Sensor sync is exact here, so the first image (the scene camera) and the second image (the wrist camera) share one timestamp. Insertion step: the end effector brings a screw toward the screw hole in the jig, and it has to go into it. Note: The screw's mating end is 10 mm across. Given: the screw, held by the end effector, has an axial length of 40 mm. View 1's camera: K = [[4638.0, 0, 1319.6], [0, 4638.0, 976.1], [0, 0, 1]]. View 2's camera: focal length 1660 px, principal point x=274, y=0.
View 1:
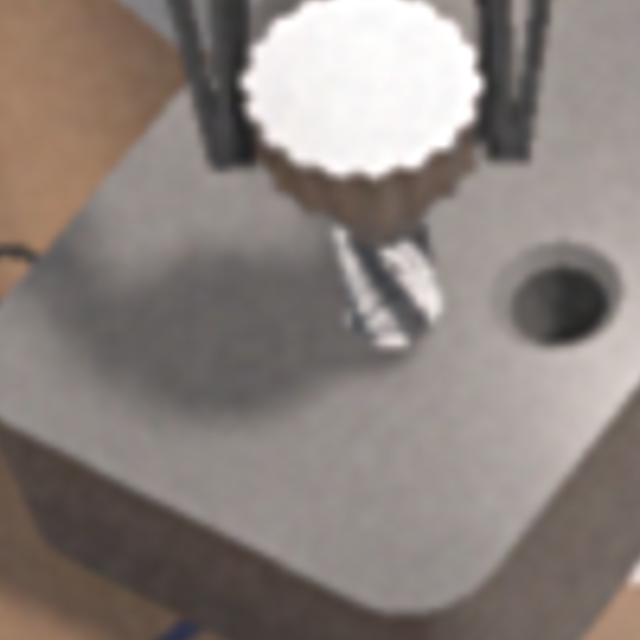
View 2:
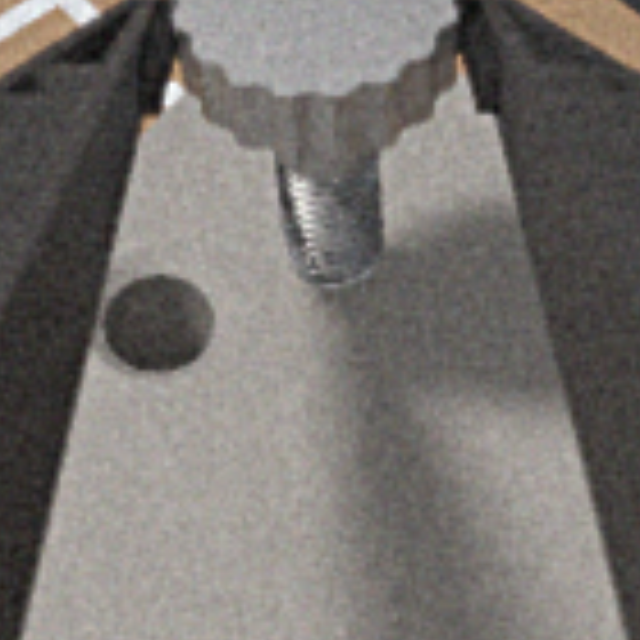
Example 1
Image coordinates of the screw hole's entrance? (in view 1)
x=556, y=295
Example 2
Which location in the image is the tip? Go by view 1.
x=394, y=313
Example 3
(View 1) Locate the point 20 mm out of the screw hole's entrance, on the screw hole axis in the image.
x=527, y=185
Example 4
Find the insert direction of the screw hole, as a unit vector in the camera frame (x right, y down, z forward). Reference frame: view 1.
[0.01, 0.47, 0.88]
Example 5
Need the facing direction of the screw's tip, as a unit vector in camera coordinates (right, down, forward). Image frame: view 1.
[-0.09, 0.47, 0.88]
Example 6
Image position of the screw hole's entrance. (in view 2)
x=158, y=312
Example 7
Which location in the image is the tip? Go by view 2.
x=333, y=247
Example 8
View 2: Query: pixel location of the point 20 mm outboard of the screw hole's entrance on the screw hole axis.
x=156, y=198
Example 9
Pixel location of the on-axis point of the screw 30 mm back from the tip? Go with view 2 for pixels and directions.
x=320, y=57
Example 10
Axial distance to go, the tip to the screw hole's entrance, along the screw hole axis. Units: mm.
5.2 mm
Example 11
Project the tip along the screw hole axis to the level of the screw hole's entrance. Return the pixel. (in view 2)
x=330, y=275
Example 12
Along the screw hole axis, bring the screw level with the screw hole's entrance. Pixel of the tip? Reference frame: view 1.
x=402, y=341
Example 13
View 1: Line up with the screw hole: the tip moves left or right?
right
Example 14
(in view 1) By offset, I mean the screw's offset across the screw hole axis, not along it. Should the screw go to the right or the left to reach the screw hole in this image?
The right
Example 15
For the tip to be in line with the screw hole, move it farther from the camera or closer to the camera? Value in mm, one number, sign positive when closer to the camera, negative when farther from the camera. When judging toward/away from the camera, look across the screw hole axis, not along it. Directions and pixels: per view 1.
-0.6
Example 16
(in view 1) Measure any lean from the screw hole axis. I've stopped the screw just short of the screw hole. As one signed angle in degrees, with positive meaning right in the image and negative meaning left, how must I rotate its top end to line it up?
-6°
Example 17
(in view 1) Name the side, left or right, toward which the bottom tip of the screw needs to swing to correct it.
right
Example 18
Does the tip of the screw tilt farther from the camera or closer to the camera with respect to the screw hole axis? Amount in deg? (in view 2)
0 degrees
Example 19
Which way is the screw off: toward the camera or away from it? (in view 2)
Away from the camera, 5.2 mm.
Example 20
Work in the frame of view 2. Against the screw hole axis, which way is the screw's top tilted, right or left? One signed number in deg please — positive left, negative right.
6
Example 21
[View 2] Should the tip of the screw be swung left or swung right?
It should be swung left.
